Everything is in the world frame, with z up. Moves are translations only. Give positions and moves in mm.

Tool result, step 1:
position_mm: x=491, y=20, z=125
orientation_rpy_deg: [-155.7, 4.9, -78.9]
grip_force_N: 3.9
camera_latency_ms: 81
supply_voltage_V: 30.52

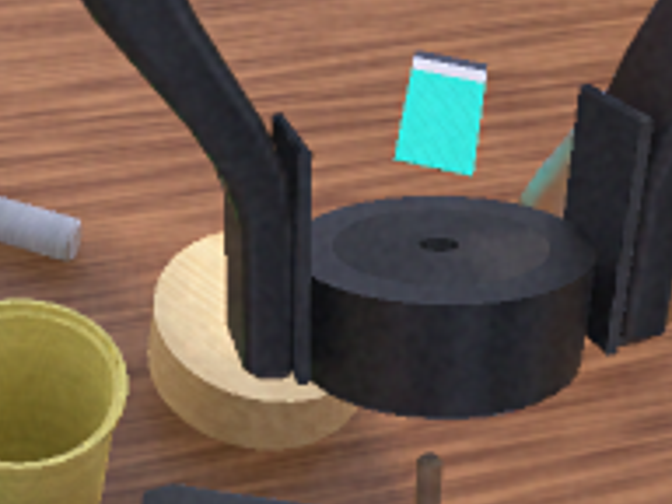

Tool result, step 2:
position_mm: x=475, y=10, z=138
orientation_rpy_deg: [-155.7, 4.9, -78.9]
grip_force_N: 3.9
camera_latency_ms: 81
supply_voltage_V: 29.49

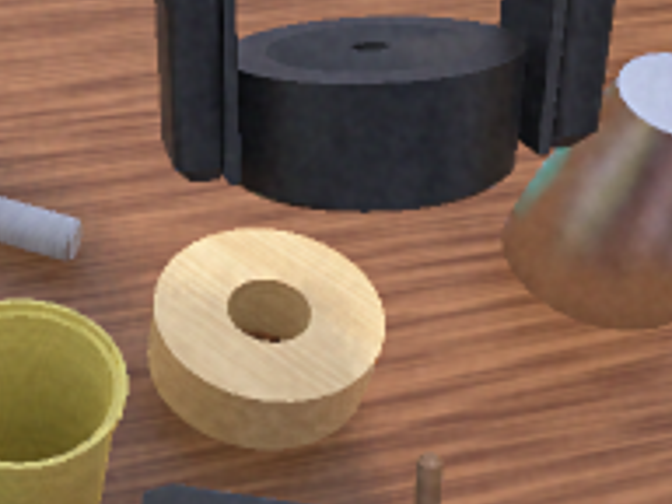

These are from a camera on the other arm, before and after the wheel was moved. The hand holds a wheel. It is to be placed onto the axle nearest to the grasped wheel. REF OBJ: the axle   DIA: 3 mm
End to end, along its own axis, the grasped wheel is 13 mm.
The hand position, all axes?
x=475, y=10, z=138

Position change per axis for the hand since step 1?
x=-16, y=-10, z=13

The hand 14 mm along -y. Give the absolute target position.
x=475, y=-4, z=138
